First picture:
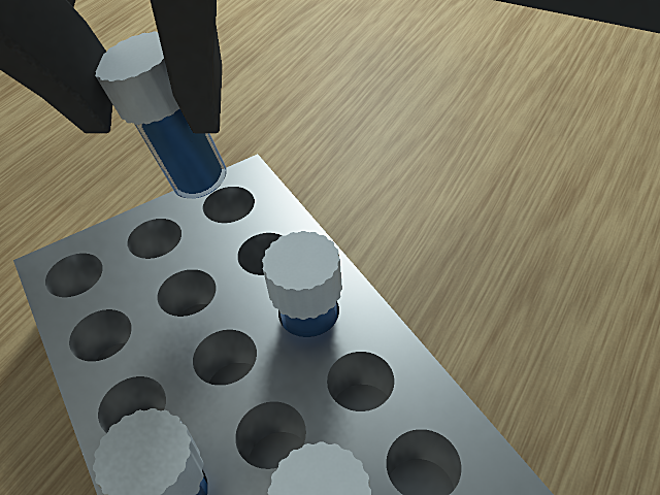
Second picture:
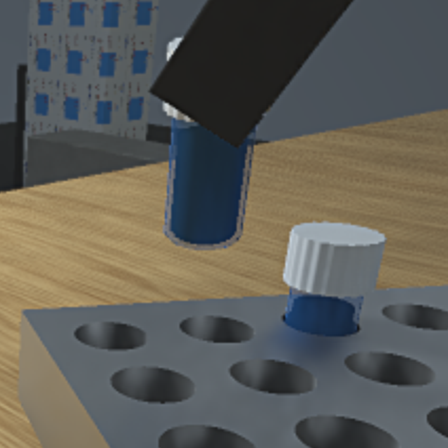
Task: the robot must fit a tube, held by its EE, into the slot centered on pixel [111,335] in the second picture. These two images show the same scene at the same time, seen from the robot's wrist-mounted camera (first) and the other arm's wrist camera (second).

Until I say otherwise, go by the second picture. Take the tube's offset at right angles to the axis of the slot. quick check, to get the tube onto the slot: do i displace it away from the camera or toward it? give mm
away from the camera, 3.7 mm

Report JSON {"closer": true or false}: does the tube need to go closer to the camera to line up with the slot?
{"closer": false}

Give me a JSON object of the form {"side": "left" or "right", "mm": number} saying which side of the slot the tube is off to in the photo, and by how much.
{"side": "right", "mm": 18.6}

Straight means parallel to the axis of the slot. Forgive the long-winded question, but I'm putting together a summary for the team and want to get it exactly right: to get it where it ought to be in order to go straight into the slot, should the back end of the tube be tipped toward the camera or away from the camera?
Away
